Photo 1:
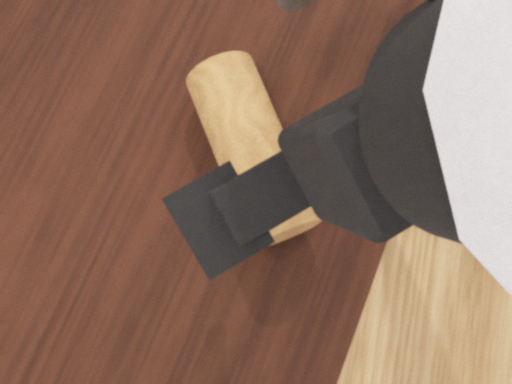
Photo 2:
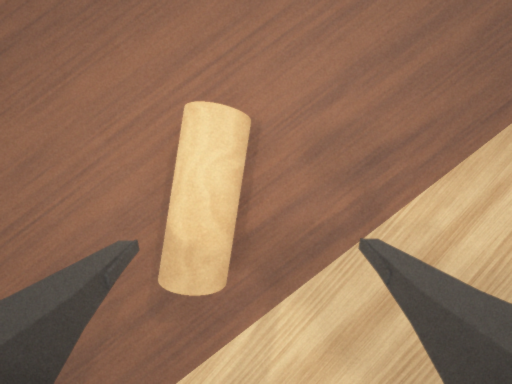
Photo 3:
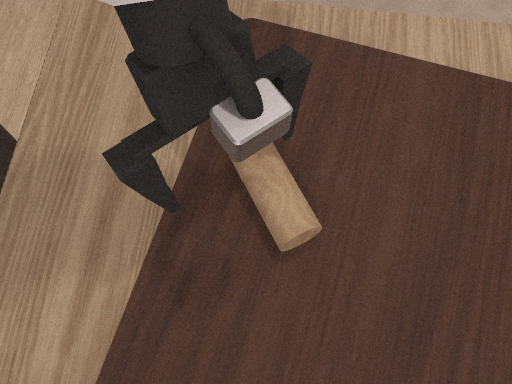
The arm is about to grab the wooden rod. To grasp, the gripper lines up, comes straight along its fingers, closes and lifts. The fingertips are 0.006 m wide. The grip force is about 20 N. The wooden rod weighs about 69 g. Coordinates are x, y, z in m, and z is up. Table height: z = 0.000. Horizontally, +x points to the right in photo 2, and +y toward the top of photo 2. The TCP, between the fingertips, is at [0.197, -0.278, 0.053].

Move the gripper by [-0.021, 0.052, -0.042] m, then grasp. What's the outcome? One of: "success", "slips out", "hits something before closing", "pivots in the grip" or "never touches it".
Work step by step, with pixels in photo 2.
Open fingertips: [137, 145] and [293, 146]
Their height above the table: 0.011 m
Way in: clear.
The fingers overlap it by 0.030 m from their tips.
Width at the pads: 0.039 m
Once gripped, the pads press on it about 10° from head-on.
Weight: about 69 g
Center of mass: [206, 197]
The pads can hold that.
Answer: success

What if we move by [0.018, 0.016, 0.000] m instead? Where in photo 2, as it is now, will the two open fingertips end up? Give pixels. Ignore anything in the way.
[180, 209] and [398, 208]

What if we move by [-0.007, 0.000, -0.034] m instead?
[155, 230] and [319, 229]

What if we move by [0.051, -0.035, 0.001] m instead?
[255, 324] and [471, 320]
